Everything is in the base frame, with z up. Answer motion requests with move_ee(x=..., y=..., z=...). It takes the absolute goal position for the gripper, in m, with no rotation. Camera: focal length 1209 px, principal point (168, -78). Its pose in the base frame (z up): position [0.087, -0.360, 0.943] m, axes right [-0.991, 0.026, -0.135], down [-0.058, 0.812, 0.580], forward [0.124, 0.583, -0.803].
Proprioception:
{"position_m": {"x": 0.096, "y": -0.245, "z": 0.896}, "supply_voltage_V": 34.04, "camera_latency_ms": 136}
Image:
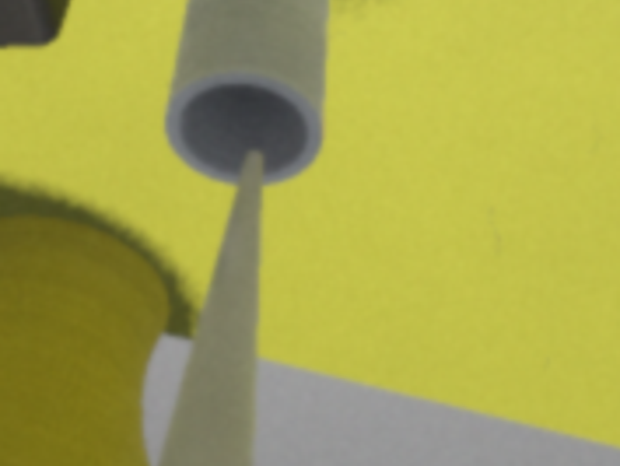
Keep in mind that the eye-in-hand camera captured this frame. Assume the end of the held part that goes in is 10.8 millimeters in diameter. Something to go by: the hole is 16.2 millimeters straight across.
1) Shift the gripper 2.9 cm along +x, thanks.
move_ee(x=0.125, y=-0.245, z=0.896)

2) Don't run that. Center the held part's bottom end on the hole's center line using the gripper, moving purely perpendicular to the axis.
move_ee(x=0.098, y=-0.247, z=0.896)
